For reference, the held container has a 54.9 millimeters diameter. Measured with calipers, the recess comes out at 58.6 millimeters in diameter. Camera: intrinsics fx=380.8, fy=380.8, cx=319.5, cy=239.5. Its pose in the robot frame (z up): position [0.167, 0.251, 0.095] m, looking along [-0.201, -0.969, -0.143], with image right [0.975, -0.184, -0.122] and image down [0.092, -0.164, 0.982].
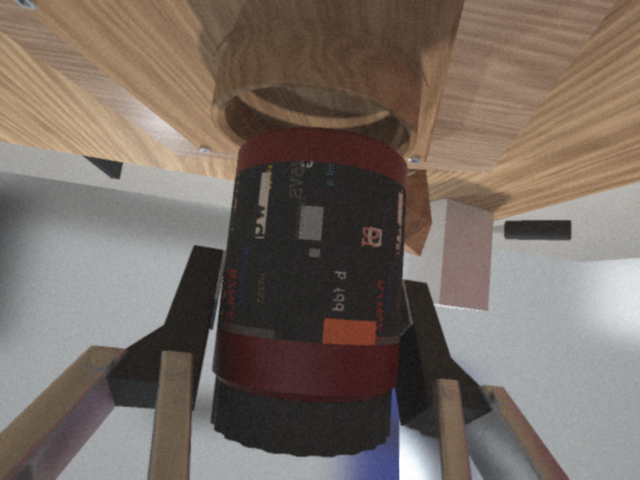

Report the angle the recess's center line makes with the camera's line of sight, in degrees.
67
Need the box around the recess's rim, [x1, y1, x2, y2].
[223, 91, 403, 169]
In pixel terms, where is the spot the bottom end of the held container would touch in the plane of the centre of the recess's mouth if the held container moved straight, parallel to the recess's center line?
(325, 141)
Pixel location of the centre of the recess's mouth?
(313, 139)
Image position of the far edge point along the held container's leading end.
(318, 184)
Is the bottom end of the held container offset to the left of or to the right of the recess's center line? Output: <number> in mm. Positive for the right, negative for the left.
4
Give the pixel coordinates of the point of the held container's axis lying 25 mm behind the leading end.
(316, 236)
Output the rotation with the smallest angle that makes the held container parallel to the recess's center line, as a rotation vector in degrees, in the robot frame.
[0, -2, 0]
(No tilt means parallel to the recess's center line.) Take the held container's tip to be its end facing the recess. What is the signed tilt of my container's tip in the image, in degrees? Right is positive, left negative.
-2°
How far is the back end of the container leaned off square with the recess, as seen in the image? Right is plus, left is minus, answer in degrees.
2°
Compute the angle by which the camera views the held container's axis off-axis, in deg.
70
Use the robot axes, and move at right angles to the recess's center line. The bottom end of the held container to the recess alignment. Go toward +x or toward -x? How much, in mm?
4 mm -x
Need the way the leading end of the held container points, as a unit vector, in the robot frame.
[-0.04, 0.00, -1.00]
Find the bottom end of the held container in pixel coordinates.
(322, 161)
